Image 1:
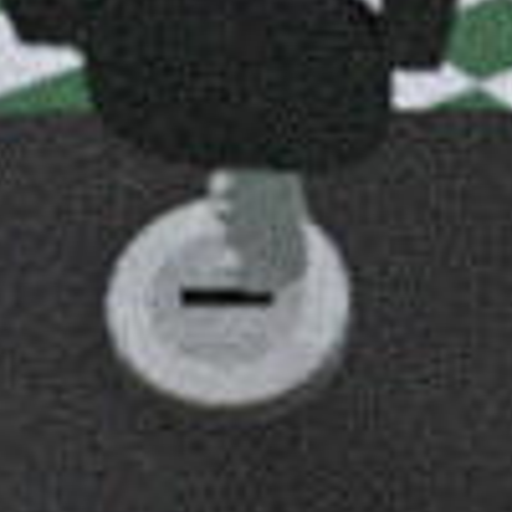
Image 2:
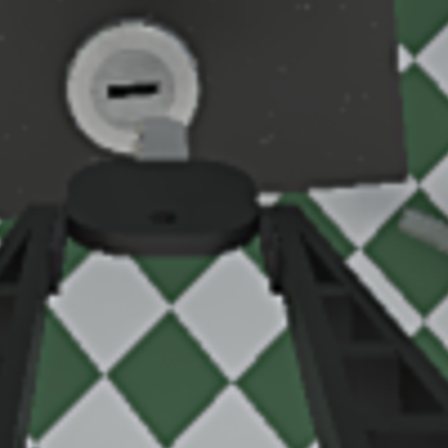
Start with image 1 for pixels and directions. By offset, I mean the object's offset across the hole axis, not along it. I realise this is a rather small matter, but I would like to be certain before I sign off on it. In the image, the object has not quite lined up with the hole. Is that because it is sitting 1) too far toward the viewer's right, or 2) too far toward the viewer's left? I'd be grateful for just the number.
1

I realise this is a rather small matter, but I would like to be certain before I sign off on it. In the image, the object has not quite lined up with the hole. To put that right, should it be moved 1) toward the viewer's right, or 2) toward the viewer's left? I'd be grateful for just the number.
2

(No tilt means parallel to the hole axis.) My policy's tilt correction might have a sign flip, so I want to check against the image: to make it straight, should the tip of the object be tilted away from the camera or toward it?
The tip should be tilted away from the camera.

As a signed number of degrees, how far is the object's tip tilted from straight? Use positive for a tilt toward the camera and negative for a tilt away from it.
+3°

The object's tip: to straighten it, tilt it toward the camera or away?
Away, by 3°.

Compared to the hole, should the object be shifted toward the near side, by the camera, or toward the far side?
Toward the far side, 3.5 mm.
